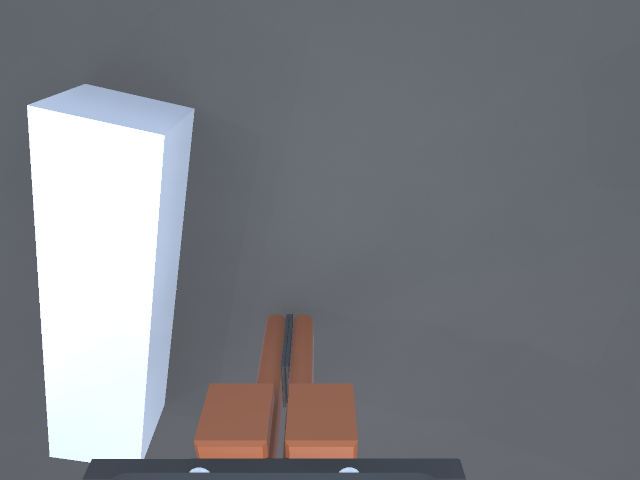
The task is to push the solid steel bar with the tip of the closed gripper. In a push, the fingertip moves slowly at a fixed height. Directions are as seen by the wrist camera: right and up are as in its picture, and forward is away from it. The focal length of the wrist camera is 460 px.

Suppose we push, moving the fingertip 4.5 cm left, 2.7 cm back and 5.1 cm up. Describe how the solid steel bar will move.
It slides, and turns counterclockwise by about 20° (seen from above).
